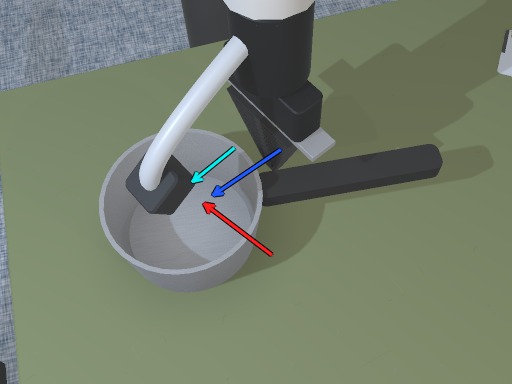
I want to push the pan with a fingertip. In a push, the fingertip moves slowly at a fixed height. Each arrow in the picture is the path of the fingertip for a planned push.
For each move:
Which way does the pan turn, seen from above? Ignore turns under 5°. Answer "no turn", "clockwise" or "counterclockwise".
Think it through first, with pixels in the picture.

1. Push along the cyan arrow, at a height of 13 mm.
Center of mass: [200, 215]
Path: [233, 148] to [193, 181]
Looking along the push, its line passes 33 mm right of the center of mass.
Pushing on the right turns it counterclockwise.
Answer: counterclockwise
